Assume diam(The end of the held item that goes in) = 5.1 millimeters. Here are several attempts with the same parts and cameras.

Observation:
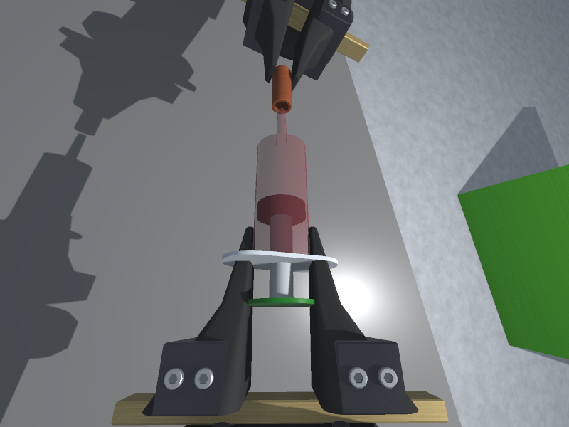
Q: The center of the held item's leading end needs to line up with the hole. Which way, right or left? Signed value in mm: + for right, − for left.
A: 0.0
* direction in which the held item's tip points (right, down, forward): [0.00, -0.92, 0.39]
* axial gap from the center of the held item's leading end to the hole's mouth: 2.8 mm

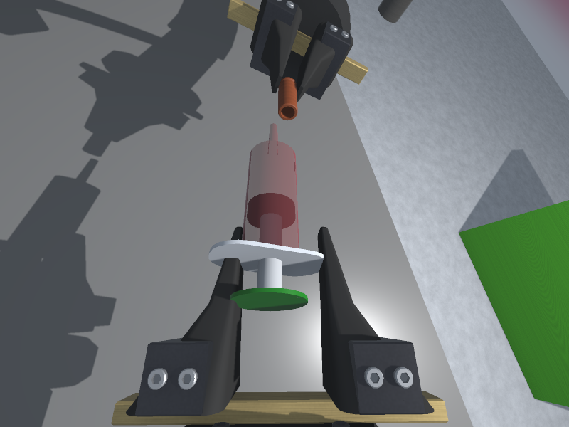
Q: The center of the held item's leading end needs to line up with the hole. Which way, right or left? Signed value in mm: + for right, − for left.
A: +7.5
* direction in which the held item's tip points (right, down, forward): [0.00, -0.85, 0.53]
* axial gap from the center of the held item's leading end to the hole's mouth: 1.8 mm

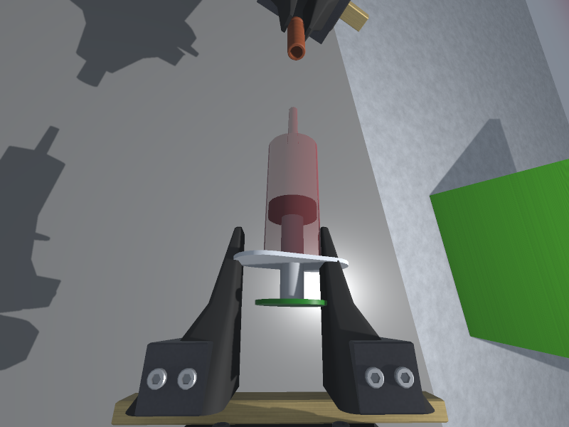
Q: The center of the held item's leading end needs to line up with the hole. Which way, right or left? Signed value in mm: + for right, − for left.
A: +2.6
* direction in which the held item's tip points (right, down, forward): [0.02, -0.93, 0.38]
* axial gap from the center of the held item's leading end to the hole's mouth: 44.3 mm

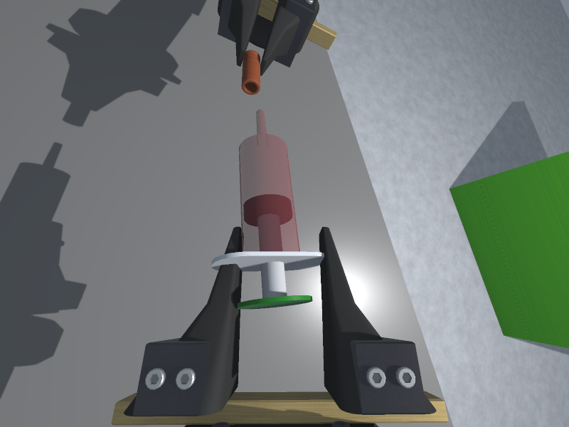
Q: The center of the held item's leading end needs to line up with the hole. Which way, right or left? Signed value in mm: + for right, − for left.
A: -5.2
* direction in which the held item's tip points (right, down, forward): [-0.10, -0.91, 0.40]
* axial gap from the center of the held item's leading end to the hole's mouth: 22.3 mm

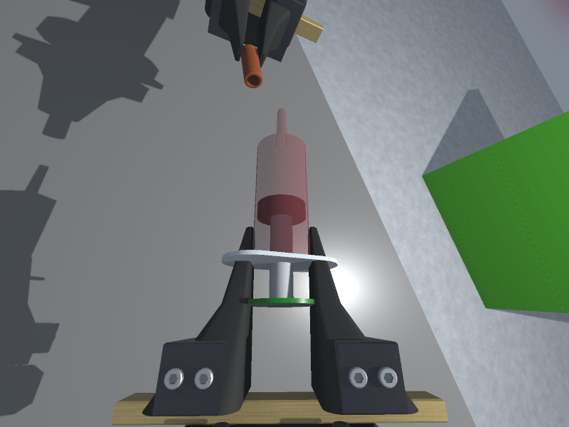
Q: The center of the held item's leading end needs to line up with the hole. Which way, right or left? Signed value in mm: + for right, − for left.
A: -11.9
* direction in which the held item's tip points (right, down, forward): [0.00, -0.92, 0.39]
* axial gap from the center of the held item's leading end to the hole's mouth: 28.5 mm

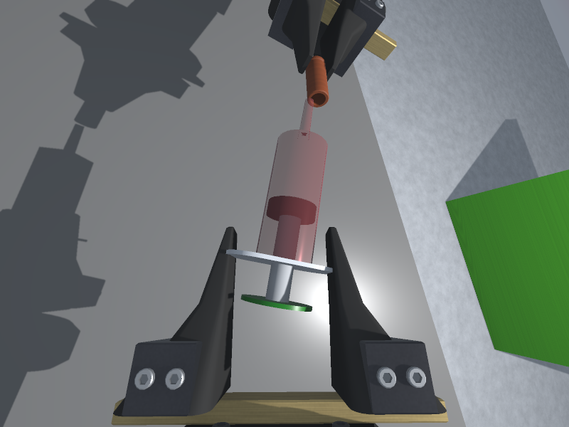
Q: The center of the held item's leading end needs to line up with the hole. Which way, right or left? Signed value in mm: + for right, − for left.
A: +4.1
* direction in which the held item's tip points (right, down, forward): [0.16, -0.95, 0.26]
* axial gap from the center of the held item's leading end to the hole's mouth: 1.1 mm

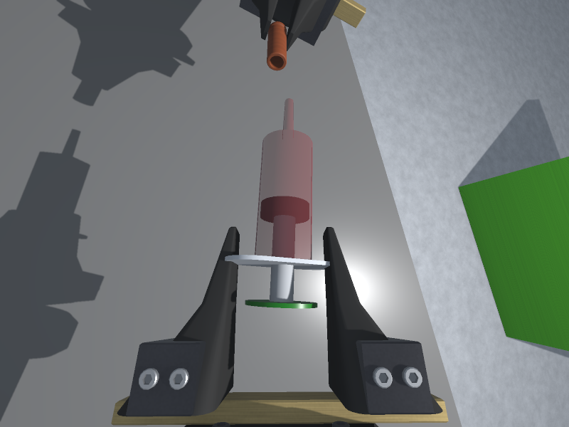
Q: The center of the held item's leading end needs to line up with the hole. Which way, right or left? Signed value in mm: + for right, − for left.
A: -6.5
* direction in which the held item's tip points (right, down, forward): [0.04, -0.96, 0.29]
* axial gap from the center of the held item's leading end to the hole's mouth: 25.5 mm

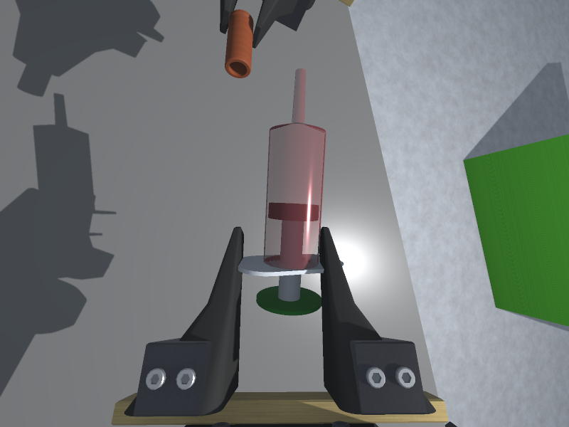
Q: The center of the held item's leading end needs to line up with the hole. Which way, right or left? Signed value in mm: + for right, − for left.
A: -24.9
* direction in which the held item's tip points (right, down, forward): [0.05, -1.00, -0.07]
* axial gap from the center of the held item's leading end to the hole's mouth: 0.8 mm
